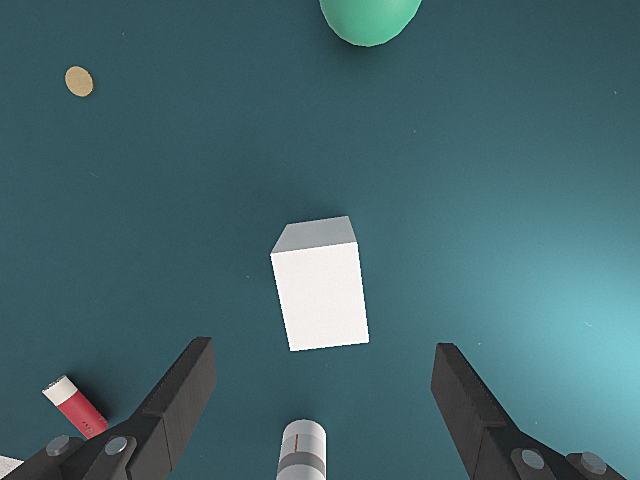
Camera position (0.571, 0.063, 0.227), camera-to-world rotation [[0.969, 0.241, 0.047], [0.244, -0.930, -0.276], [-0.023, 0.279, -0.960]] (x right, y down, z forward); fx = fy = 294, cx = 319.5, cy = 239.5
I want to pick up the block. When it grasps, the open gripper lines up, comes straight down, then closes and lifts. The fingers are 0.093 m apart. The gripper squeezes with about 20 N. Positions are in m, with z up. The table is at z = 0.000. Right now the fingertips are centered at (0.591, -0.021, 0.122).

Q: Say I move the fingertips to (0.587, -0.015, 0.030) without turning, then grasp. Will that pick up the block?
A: Yes

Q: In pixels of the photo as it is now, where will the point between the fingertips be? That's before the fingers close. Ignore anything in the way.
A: (321, 269)

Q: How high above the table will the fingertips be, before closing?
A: 0.030 m

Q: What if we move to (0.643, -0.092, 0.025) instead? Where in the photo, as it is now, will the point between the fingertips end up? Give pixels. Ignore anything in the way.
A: (364, 368)

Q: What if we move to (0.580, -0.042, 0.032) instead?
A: (303, 300)
